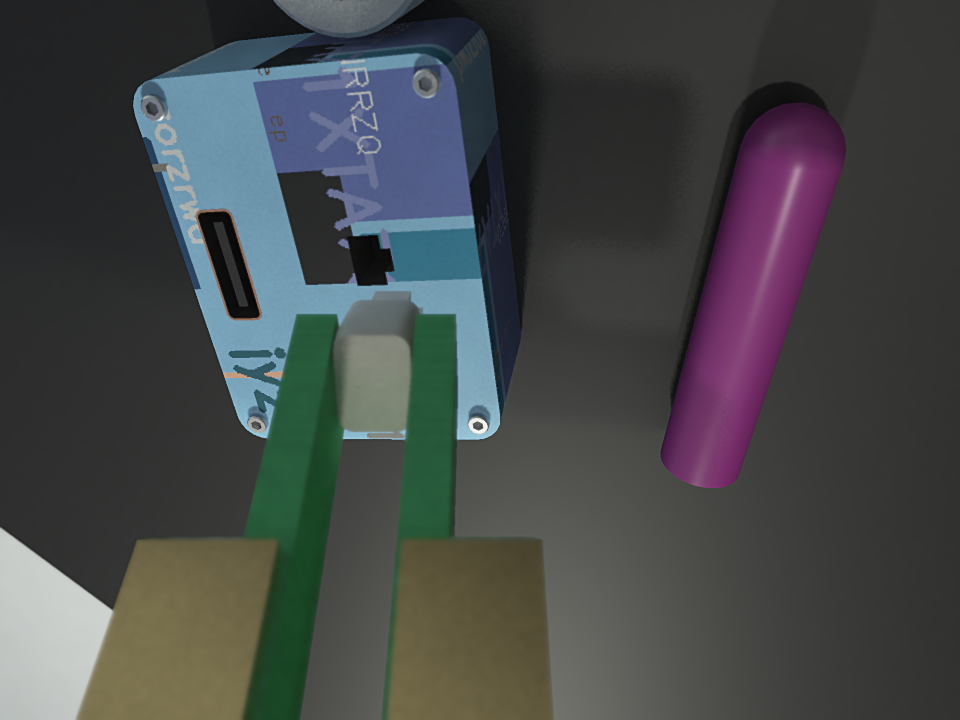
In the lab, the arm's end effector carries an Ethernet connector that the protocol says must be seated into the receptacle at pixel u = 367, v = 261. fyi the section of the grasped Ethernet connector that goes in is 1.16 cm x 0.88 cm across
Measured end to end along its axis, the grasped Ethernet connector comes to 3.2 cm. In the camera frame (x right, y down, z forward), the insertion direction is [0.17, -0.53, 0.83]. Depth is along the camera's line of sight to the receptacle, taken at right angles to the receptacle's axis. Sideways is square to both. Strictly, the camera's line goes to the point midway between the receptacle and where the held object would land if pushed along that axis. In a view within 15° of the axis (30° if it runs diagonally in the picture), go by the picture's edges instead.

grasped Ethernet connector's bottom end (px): (394, 319)
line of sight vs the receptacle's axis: 31°
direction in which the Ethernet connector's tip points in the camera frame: [0.00, -0.35, 0.94]
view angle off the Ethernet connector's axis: 19°
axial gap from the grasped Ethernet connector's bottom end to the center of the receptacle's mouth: 2.87 cm
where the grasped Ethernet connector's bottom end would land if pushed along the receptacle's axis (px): (428, 256)
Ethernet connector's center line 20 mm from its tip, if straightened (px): (364, 377)
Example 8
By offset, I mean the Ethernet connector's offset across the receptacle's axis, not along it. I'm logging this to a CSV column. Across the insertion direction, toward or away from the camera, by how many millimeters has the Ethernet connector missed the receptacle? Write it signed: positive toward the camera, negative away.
9.1
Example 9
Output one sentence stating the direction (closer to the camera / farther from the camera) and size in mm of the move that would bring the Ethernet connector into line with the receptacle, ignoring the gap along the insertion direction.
Move it 9.1 mm farther from the camera.
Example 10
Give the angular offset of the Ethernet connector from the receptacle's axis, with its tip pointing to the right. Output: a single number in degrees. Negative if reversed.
-2
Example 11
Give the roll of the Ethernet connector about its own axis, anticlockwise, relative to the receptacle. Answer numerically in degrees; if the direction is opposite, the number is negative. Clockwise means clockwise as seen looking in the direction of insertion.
-6
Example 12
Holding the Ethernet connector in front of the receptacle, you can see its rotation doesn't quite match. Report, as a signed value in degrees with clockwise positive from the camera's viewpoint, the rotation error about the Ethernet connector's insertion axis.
+6 degrees
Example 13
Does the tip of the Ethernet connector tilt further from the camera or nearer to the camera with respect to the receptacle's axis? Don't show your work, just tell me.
further
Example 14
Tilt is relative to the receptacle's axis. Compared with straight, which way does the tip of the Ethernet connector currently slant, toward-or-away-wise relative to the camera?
Away from the camera
